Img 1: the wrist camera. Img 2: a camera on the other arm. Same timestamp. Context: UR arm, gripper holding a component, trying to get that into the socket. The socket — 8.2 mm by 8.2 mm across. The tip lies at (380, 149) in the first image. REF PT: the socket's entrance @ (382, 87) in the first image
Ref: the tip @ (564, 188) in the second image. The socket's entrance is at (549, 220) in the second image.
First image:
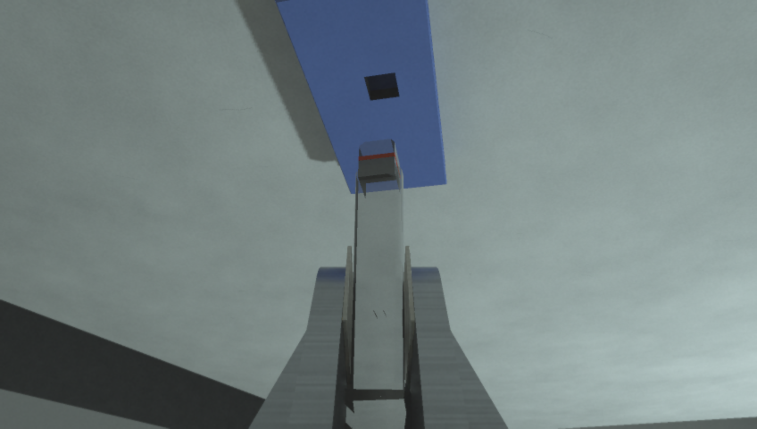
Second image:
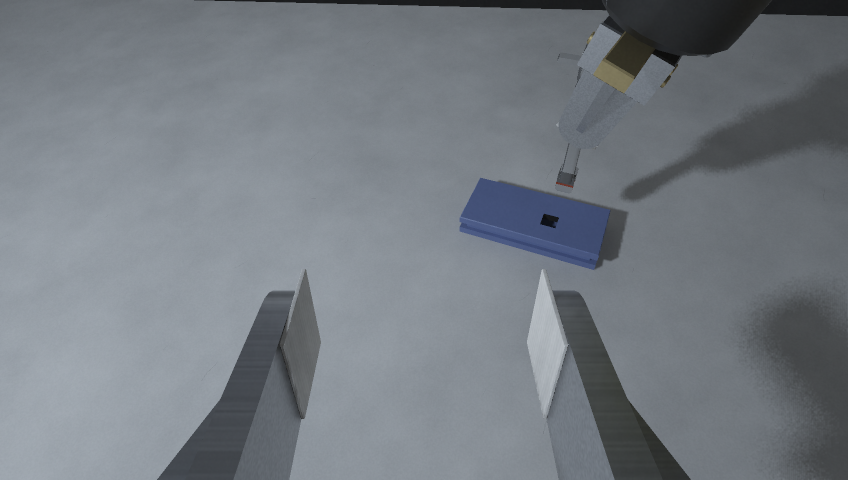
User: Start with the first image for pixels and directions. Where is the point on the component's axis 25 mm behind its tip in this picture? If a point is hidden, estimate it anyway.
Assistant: (379, 242)

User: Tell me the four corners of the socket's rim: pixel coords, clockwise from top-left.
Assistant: (363, 76), (395, 72), (399, 96), (370, 100)

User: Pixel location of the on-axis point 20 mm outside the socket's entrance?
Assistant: (381, 142)

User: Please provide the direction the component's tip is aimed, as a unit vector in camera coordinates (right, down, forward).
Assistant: [0.01, -0.82, 0.57]

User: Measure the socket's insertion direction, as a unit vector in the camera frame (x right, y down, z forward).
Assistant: [0.01, -0.82, 0.57]

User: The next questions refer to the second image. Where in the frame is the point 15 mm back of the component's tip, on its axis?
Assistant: (570, 164)

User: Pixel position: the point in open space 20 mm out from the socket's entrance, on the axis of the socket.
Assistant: (555, 193)

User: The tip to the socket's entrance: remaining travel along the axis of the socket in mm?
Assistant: 25.5 mm

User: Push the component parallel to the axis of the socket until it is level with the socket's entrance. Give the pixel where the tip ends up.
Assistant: (556, 223)

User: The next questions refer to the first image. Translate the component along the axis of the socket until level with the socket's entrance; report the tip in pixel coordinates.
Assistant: (381, 76)

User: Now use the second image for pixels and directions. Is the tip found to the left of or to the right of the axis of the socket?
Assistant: right

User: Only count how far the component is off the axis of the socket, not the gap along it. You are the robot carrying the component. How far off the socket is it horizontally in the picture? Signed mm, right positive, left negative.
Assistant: +3.5 mm

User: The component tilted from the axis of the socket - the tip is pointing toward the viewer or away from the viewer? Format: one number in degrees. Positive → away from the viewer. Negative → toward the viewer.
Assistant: 0

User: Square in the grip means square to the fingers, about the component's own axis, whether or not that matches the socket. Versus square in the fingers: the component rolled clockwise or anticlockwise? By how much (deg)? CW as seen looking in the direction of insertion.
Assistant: 11 degrees anticlockwise

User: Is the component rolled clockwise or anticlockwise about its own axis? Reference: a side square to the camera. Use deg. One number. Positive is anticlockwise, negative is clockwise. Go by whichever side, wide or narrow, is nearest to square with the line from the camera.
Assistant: -4

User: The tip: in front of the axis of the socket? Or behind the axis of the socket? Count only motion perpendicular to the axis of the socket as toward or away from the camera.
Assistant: in front

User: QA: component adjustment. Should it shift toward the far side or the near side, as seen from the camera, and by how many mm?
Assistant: Far side, 0.7 mm
